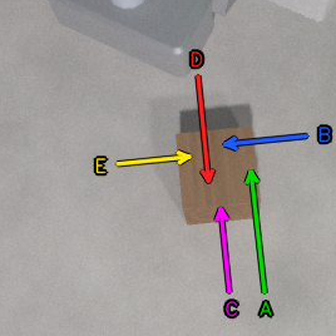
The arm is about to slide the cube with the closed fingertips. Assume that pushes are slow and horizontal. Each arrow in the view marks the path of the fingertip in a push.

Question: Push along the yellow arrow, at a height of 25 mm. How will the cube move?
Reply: It slides, and turns clockwise by about 25° (seen from above).

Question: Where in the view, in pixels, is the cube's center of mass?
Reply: (218, 177)

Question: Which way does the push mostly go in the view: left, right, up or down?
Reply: right

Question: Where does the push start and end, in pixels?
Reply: From (118, 163) to (188, 156)
